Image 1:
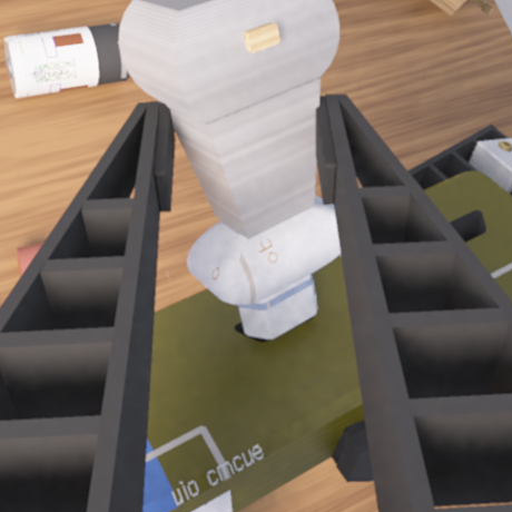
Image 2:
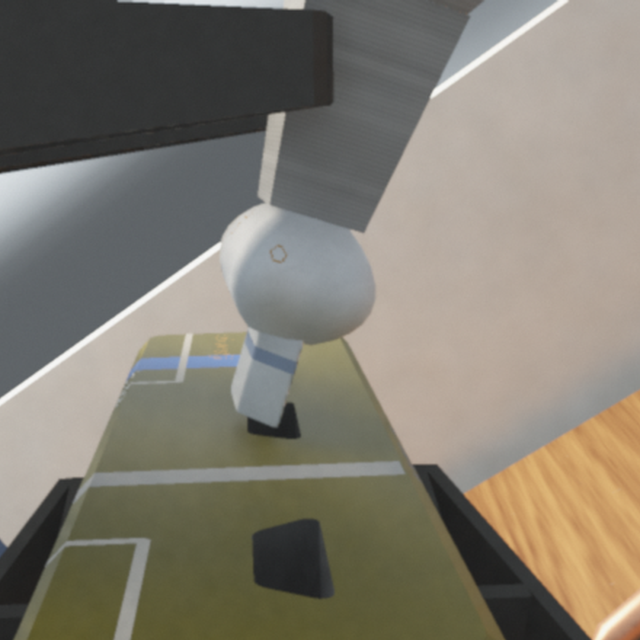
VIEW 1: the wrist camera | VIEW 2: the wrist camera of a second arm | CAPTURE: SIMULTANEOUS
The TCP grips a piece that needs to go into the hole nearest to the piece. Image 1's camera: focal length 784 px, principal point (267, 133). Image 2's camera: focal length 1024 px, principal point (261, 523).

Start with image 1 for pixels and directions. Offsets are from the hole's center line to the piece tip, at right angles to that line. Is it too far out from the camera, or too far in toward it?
Too far in toward the camera, 2.2 mm.

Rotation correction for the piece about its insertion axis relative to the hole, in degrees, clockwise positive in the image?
+4

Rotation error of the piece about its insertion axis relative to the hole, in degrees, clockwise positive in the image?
-4

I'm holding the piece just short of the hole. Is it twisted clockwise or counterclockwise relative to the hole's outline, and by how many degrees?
Counterclockwise, 4 degrees.

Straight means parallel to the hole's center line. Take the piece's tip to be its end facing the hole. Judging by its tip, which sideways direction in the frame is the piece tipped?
Right

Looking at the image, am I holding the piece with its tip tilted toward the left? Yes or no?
No

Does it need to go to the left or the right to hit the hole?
left

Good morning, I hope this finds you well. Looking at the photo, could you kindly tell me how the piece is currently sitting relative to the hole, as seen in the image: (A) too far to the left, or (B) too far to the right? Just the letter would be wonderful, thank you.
B

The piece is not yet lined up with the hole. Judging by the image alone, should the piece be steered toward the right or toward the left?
Toward the left

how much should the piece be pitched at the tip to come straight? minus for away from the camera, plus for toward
-15°

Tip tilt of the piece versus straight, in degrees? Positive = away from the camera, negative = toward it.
-15°

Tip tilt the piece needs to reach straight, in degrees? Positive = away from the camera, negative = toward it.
+15°
